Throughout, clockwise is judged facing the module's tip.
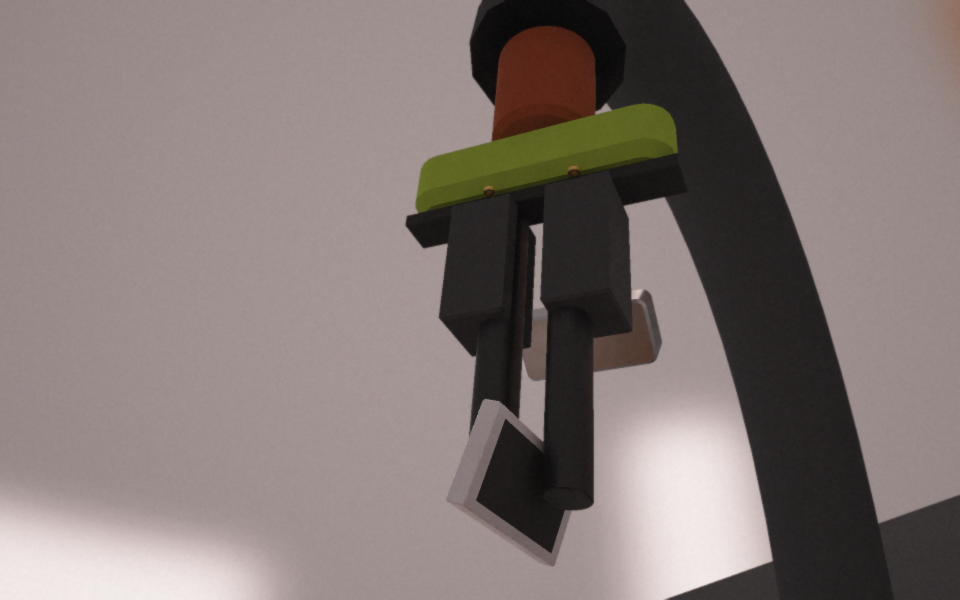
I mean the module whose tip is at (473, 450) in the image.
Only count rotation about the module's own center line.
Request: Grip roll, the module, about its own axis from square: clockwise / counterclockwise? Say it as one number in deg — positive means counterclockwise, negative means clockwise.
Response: -18
